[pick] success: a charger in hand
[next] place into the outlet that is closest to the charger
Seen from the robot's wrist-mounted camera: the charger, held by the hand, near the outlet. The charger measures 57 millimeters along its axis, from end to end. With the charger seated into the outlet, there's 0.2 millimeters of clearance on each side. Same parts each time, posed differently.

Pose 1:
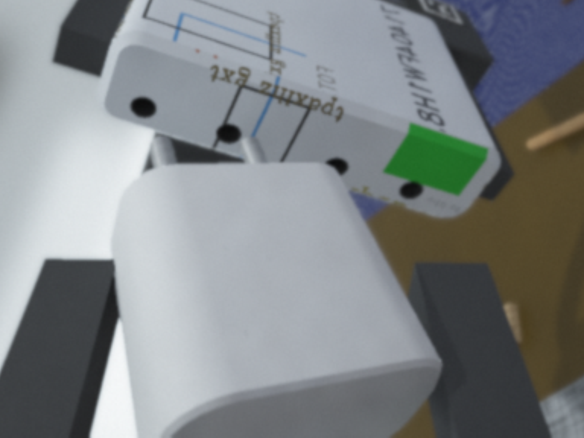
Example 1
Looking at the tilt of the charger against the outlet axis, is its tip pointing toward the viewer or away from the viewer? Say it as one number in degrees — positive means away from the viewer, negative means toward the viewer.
-2.6
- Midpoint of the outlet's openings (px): (186,120)

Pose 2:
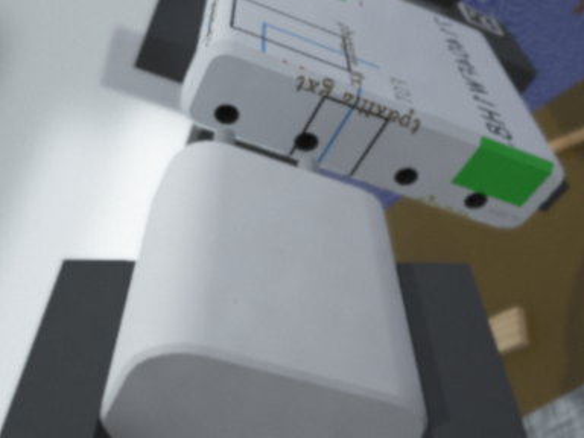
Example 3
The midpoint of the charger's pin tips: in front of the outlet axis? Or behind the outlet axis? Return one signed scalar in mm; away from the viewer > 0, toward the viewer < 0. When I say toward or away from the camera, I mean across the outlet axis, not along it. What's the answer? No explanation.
-0.1
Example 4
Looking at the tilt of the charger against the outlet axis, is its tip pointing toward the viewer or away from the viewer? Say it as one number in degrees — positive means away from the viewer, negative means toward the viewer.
0.1
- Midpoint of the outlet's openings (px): (267,128)

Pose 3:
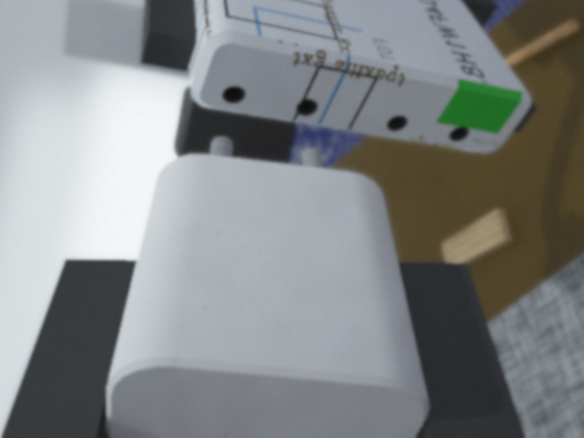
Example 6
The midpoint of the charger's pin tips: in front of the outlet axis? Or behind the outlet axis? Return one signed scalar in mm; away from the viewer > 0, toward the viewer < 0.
-6.4
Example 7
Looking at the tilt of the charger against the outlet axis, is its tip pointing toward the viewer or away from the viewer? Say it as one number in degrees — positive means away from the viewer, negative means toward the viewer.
6.5
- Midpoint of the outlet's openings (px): (271,101)

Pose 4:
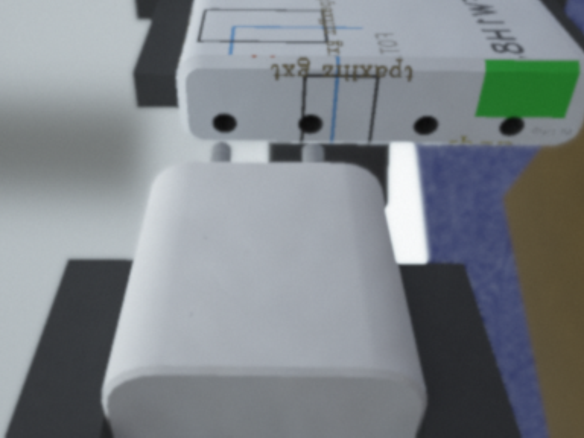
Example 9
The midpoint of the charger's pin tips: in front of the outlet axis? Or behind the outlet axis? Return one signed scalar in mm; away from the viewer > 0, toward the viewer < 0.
0.0
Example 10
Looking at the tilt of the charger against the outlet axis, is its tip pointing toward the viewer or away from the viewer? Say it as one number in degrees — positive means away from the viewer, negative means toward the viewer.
0.0
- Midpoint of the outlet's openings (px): (267,123)
